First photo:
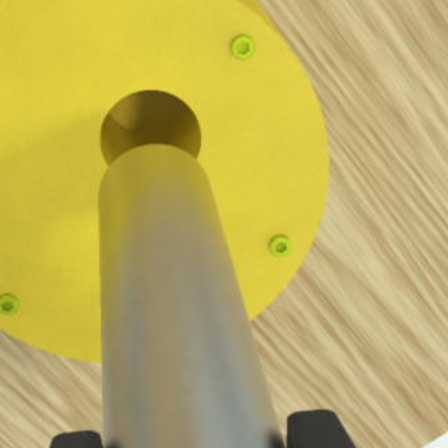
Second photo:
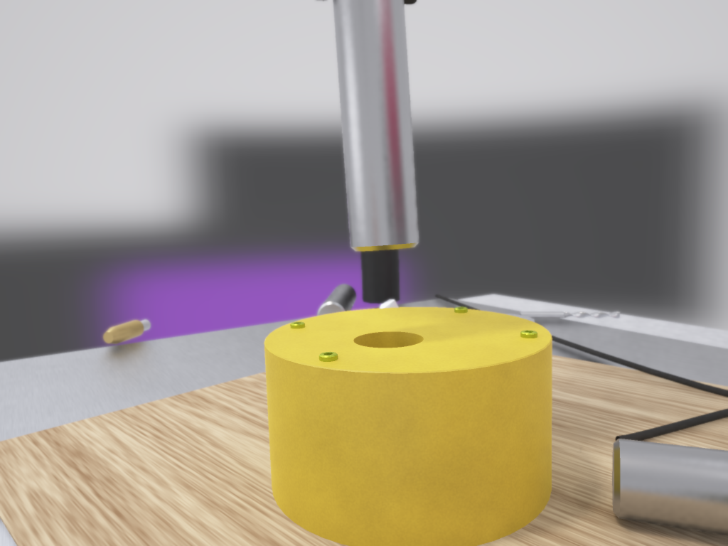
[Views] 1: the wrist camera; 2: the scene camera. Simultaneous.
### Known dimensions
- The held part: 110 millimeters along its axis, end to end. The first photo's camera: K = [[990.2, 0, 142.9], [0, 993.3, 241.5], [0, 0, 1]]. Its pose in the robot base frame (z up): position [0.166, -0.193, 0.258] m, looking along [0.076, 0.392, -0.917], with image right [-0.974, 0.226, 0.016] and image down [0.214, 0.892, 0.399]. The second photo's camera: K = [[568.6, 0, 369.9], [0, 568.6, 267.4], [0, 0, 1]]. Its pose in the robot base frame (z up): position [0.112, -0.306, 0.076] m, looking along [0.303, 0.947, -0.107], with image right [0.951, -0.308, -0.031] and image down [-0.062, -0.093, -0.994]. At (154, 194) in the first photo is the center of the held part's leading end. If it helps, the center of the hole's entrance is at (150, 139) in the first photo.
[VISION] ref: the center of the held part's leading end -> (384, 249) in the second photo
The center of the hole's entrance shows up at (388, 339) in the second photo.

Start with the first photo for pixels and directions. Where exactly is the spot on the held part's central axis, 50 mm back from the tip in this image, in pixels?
(172, 313)
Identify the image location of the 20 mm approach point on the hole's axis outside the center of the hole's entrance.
(152, 167)
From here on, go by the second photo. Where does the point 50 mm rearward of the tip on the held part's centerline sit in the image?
(375, 103)
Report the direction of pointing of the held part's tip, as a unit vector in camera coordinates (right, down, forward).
[0.07, 1.00, 0.06]
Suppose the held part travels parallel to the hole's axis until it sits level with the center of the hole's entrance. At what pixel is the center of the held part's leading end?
(387, 337)
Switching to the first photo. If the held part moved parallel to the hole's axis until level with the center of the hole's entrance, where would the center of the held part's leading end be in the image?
(151, 148)
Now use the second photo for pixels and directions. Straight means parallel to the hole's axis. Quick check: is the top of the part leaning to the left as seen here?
Yes.
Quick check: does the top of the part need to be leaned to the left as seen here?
No.
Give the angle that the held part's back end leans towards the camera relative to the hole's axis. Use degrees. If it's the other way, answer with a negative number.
-2
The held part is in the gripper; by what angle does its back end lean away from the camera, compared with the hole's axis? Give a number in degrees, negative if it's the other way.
2
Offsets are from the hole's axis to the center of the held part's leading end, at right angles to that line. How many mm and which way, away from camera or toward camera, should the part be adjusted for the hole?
2.2 mm toward the camera.
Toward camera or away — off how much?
2.2 mm away from the camera.
